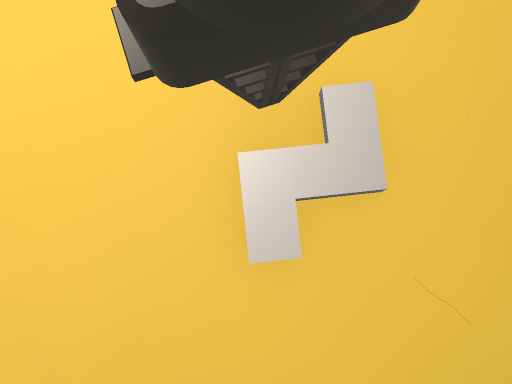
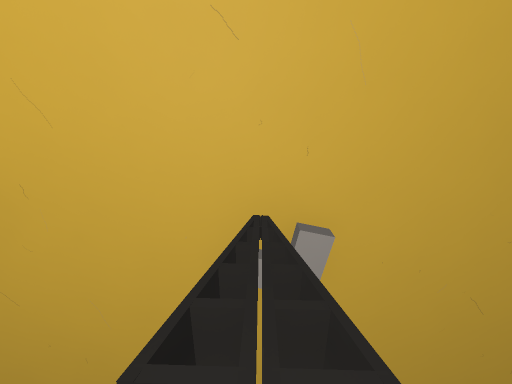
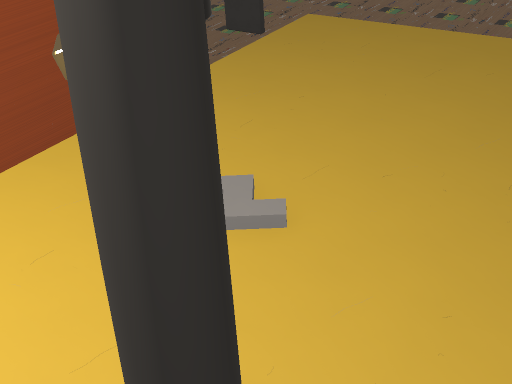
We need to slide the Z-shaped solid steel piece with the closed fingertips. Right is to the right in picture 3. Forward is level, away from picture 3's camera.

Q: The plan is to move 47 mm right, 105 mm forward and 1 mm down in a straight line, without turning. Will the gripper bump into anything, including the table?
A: Yes
